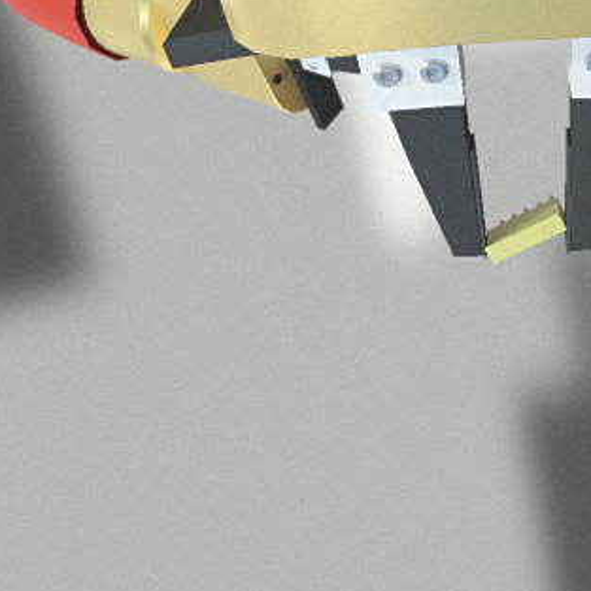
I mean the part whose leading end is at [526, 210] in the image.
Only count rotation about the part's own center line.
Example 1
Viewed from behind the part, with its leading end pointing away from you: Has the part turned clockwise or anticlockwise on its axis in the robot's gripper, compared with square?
anticlockwise
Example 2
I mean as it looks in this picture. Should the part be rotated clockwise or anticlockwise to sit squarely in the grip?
clockwise
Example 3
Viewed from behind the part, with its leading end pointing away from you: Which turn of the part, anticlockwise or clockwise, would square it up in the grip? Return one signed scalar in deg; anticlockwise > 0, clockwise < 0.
-24.2
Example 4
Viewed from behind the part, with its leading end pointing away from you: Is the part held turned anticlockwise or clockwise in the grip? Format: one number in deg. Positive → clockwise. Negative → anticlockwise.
-24.2
